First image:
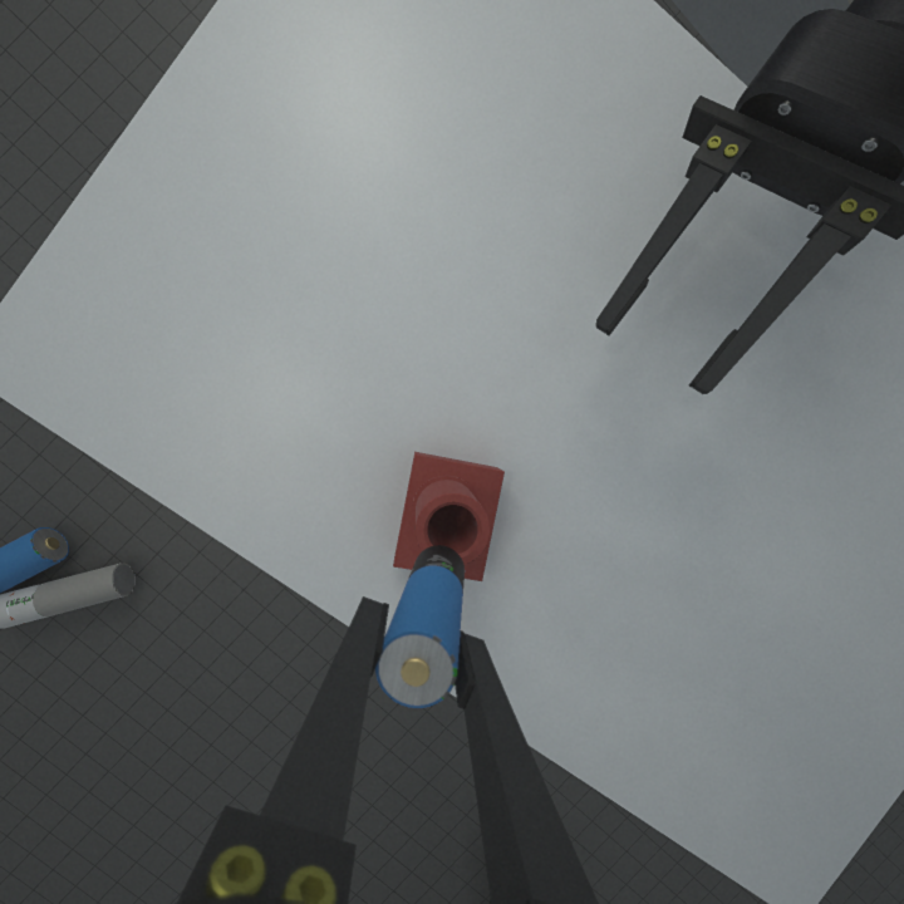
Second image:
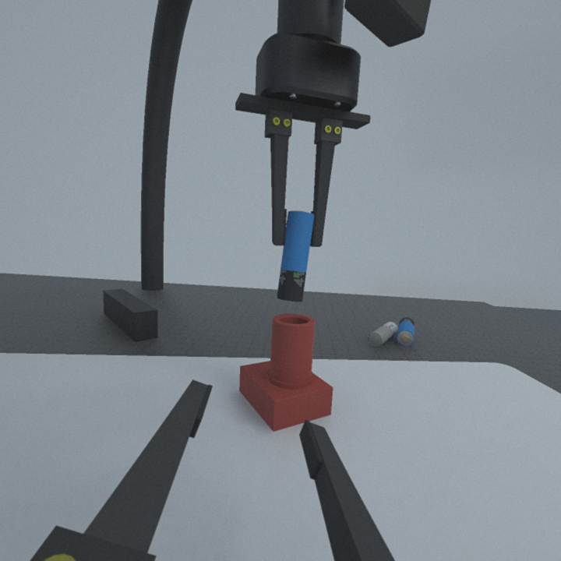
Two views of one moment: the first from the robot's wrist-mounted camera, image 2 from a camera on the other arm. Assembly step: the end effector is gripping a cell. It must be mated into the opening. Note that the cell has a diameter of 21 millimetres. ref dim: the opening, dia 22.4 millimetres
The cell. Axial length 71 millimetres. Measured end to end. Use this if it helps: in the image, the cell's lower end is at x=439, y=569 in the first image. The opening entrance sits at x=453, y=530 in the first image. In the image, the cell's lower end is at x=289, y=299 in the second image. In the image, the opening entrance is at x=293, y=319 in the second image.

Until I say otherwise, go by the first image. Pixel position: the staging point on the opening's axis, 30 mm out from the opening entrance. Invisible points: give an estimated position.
x=459, y=550
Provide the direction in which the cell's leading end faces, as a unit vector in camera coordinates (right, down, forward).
[0.06, -0.10, 0.99]
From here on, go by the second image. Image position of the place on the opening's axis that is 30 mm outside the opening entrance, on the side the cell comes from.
x=295, y=280
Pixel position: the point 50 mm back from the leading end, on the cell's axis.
x=297, y=238
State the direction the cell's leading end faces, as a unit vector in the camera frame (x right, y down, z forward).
[-0.13, 0.99, 0.05]
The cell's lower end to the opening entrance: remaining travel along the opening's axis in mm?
11.8 mm
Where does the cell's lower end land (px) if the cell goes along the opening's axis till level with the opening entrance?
x=288, y=314
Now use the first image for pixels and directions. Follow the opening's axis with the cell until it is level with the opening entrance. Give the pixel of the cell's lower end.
x=438, y=560
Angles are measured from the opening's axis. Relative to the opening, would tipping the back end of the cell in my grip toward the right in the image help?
Yes
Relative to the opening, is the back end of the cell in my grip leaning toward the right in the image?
No
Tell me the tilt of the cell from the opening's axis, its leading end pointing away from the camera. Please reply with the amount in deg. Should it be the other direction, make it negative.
0
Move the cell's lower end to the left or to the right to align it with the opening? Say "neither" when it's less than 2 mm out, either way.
Right
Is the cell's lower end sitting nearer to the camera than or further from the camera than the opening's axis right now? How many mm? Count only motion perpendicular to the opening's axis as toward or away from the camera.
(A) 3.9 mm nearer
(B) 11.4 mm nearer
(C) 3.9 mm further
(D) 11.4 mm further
D
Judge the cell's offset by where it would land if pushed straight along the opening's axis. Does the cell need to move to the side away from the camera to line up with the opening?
No
